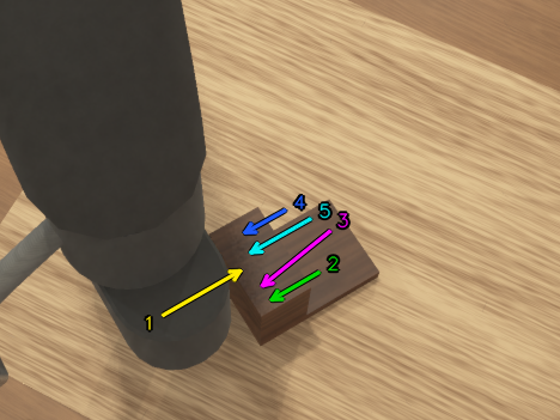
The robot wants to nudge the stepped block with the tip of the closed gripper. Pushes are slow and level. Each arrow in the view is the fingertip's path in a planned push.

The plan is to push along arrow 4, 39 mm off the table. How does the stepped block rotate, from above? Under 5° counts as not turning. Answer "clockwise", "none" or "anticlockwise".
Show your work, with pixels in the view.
The push goes from [284, 210] to [245, 232].
In the view, it goes mostly left.
The center of mass is at [271, 274]. Projected to the push's height, it's at [272, 265].
The push's line passes above the center of mass.
Pushing left, above the center of mass, turns it counterclockwise.
Answer: anticlockwise
